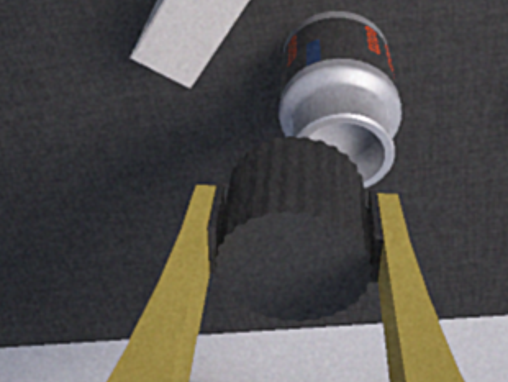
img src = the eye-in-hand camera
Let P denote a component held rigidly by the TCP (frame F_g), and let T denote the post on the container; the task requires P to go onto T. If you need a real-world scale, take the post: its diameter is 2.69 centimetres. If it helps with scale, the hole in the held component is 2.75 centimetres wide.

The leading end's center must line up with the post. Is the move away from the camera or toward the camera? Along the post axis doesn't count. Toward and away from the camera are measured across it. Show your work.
Leading end at (296, 189), post at (343, 155)
Gap along the axis ≈ 13.7 mm
Pushed straight on, it lands at (297, 151)
Its miss has a component of 4.8 px toward the camera
Scale that way ≈ 2.9 px/mm
Offset = 4.8 / 2.9 = 1.7 mm
Answer: Away
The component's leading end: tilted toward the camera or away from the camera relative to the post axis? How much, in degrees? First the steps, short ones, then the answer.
Leading end at (296, 189)
20 mm back along its center line: (293, 256)
If it were straight, that would be at (295, 258)
The difference has a component of 2.2 px toward the camera
At about 3.16 px/mm, that's 2.2 / 3.16 = 0.7 mm
Its tail end leans asin(0.7 / 20) = 2° that way, so its leading end points away from the camera
Answer: 2 degrees away
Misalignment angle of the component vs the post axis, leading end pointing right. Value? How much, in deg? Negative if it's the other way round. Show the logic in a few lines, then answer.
Leading end at (296, 189)
20 mm back along its center line: (293, 256)
If it were straight, that would be at (295, 258)
The difference has a component of 1.2 px left
At about 4.67 px/mm, that's 1.2 / 4.67 = 0.3 mm
Its tail end leans asin(0.3 / 20) = 1° that way, so its leading end points right
Answer: 1
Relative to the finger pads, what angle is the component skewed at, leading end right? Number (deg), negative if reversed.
0
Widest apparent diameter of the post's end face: 98 px
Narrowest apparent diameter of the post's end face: 74 px
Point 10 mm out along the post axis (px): (345, 183)
